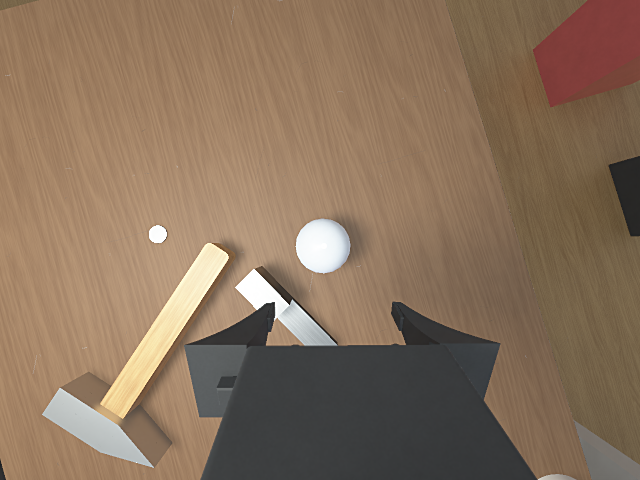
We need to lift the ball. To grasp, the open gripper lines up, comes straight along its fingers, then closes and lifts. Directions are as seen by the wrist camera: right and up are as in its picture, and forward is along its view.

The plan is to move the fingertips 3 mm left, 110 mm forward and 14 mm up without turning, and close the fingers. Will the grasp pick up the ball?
No.

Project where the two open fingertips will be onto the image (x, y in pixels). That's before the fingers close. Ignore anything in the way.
[292, 265] and [357, 264]

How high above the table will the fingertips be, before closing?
35 mm

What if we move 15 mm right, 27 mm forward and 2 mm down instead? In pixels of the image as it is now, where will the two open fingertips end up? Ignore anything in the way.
[305, 299] and [402, 299]

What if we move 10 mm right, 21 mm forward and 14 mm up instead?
[295, 278] and [397, 277]

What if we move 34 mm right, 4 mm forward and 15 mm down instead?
[334, 331] and [446, 331]

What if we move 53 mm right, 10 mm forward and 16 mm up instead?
[364, 277] and [472, 277]
